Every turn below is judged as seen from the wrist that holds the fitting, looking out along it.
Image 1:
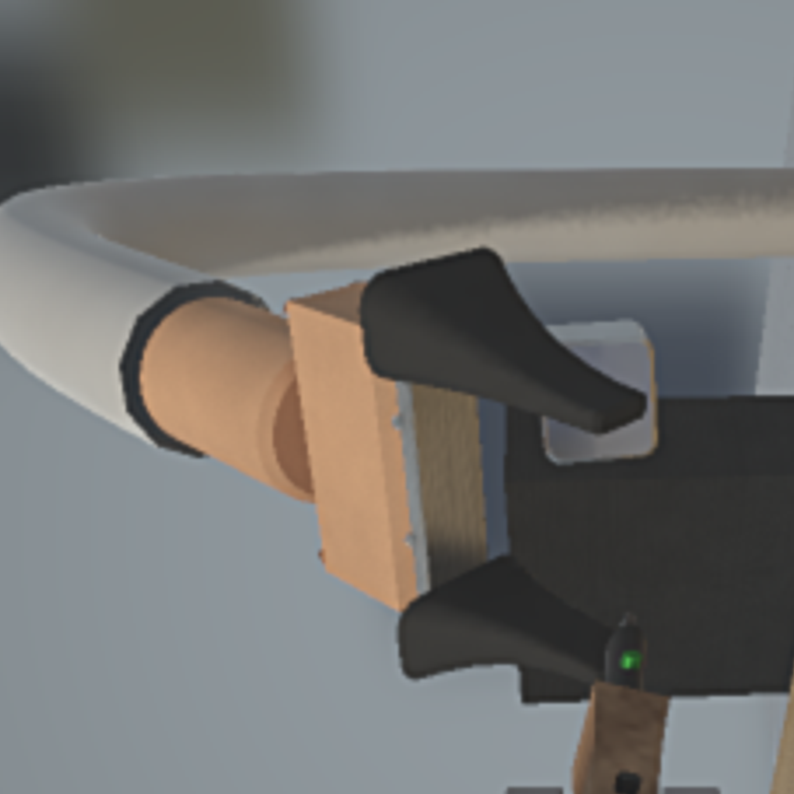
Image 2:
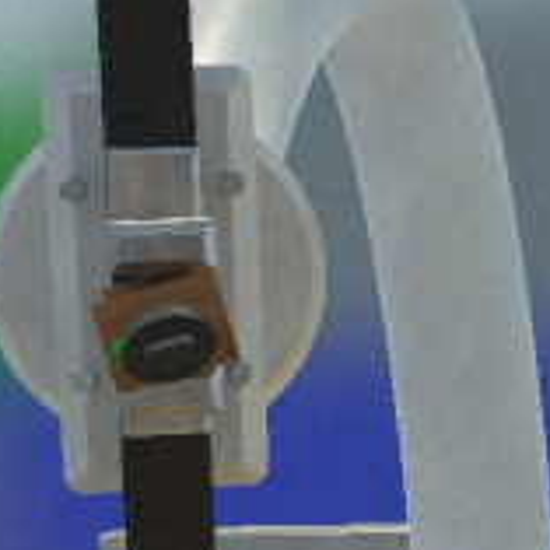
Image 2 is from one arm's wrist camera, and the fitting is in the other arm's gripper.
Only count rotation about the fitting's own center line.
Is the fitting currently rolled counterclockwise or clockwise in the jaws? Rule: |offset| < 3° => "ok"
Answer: clockwise
